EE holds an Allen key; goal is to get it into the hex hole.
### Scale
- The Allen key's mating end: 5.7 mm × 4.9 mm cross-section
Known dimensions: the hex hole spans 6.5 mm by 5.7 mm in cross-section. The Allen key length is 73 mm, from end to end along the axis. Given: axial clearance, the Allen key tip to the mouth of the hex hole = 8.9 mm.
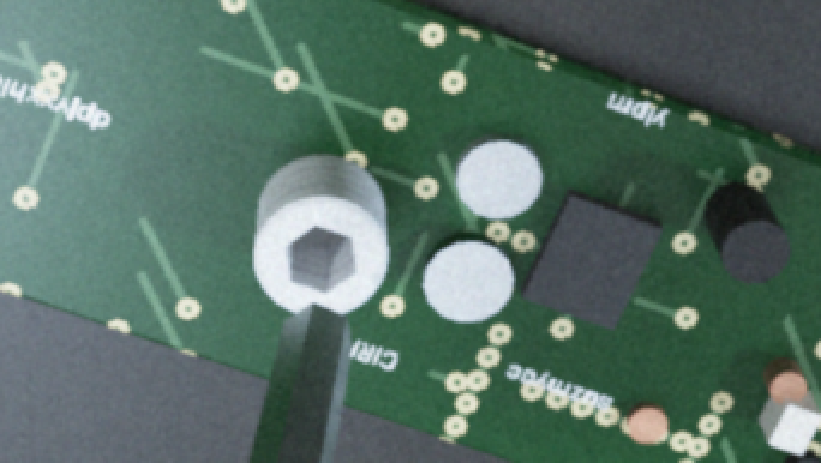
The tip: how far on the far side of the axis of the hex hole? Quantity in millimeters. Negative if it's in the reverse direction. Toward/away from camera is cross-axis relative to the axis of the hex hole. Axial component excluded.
1

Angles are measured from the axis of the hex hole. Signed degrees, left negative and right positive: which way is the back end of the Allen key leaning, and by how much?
-6°

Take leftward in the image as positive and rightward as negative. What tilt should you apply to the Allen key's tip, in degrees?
6°
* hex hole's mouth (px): x=321, y=259
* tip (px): x=318, y=332
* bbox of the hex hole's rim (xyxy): [285, 226, 356, 292]
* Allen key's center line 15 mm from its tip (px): x=294, y=450
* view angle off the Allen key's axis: 31 degrees
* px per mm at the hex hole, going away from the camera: 10.8
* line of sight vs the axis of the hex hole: 30 degrees
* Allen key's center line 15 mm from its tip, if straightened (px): x=317, y=457
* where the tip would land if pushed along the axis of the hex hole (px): x=319, y=271
